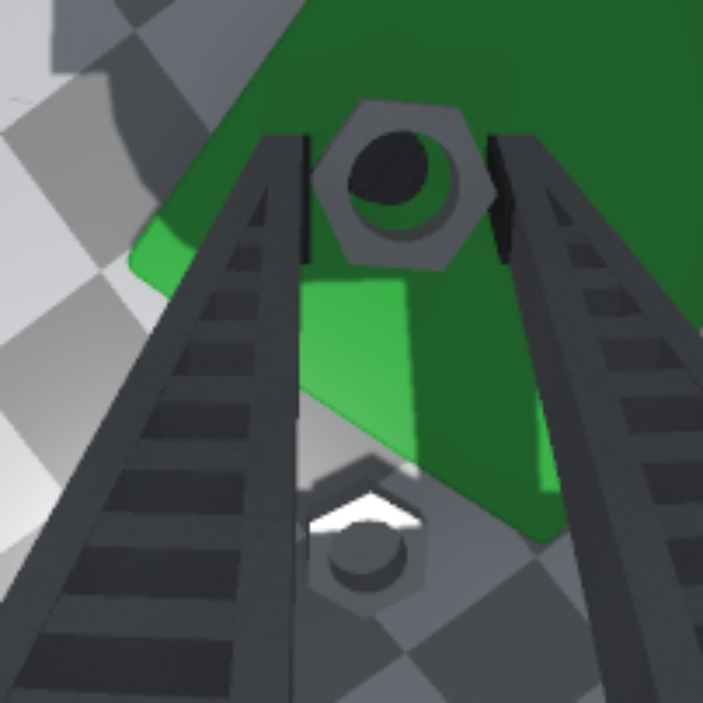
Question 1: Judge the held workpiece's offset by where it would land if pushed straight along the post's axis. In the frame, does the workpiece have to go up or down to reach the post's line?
It has to go up in the frame.
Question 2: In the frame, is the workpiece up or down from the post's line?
It's down from the line in the frame.
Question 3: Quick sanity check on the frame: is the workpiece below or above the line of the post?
Below
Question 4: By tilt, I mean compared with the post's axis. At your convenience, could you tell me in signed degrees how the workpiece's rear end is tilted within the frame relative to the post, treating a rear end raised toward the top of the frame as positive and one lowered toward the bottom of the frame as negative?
-5°
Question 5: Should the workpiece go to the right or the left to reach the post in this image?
The right
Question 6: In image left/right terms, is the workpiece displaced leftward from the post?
Yes
